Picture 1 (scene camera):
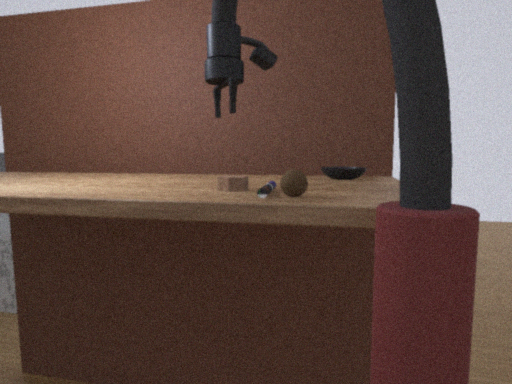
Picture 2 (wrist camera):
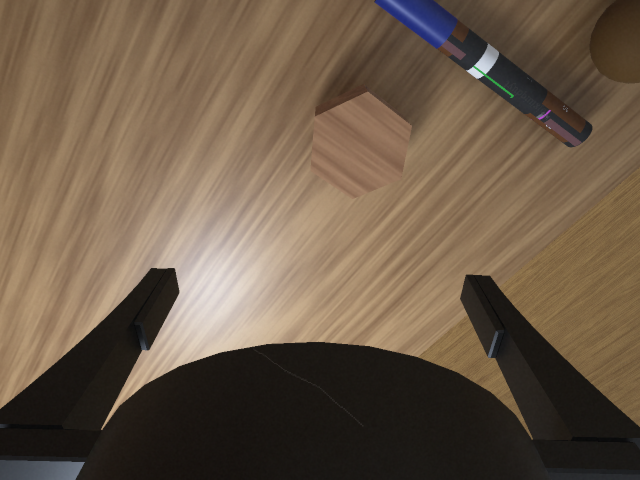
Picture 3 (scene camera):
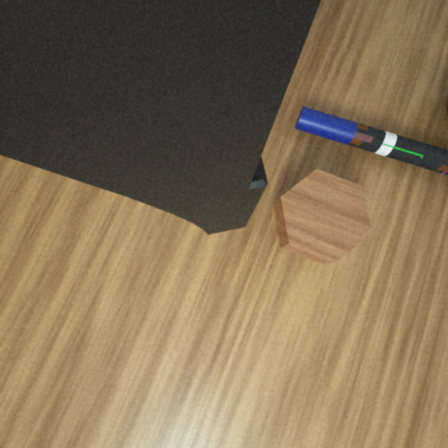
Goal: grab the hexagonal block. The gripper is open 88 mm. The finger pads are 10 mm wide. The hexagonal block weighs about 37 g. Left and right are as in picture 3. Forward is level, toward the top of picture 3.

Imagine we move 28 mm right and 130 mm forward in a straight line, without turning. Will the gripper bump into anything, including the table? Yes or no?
No
